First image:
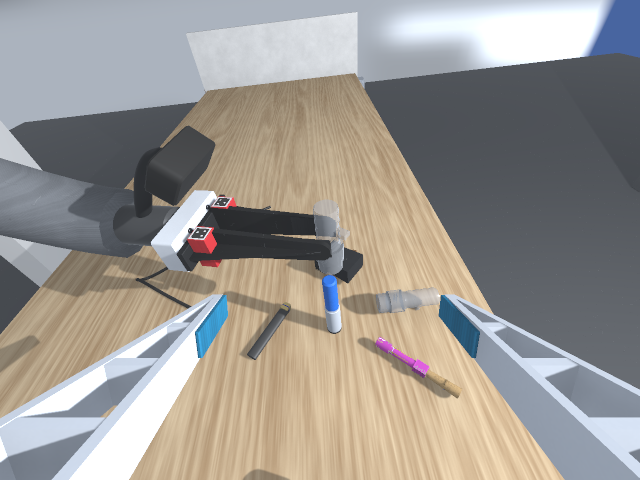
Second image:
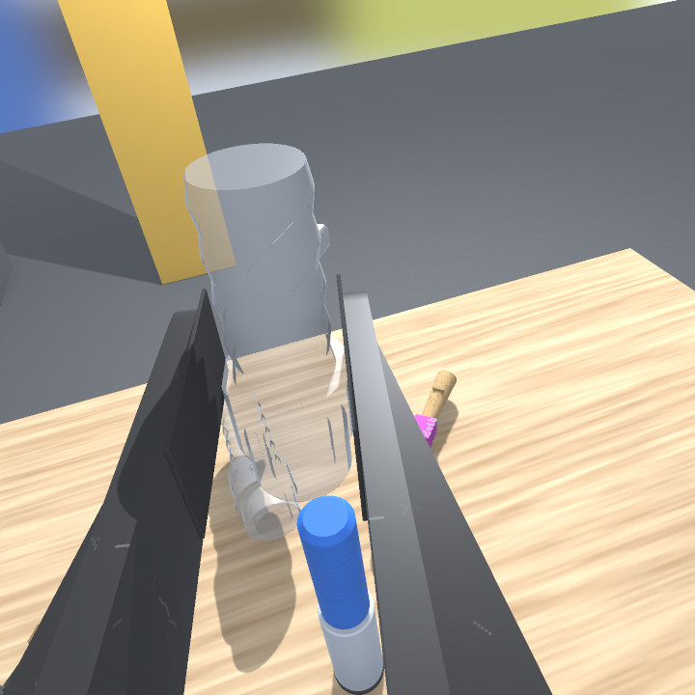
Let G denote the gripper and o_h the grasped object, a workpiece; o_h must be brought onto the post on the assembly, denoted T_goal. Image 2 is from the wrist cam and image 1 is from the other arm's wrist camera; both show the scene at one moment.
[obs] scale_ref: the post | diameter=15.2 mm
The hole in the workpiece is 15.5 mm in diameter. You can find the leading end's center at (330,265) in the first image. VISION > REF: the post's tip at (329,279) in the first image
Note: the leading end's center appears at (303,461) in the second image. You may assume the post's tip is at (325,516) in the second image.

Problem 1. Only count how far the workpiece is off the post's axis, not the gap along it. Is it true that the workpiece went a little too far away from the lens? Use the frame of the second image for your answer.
Yes
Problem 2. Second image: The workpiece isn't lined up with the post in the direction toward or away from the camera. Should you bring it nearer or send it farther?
Nearer
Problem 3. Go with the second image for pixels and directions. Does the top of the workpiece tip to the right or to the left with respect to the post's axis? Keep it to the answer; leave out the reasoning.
right
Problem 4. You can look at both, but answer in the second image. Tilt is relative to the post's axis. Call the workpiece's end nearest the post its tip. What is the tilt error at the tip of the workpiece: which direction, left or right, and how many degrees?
Left, 2°
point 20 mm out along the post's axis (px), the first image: (327,266)
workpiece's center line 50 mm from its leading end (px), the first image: (327,227)
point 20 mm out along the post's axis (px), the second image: (314,466)
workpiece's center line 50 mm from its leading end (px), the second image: (268,283)
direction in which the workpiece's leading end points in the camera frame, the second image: [0.08, 0.78, 0.62]
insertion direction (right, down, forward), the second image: [0.11, 0.77, 0.63]
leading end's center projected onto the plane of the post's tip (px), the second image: (314,508)
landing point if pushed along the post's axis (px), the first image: (332,278)
